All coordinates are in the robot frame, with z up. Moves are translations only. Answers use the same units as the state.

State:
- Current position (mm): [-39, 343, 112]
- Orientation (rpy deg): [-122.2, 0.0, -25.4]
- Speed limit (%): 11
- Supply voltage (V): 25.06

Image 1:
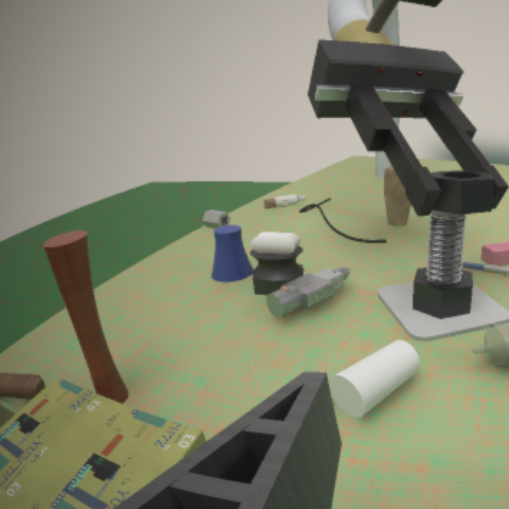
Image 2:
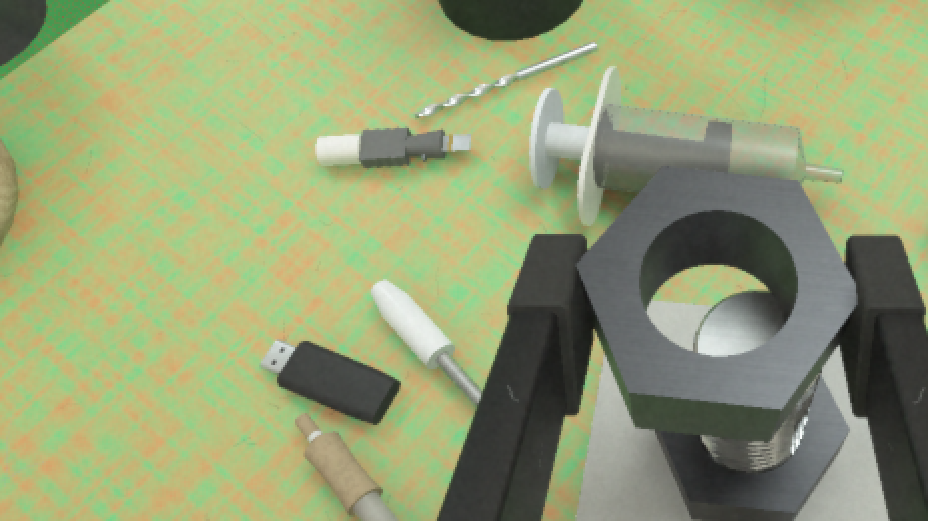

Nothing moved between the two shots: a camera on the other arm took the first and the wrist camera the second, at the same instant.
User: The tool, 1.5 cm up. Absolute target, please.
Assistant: [-39, 343, 127]
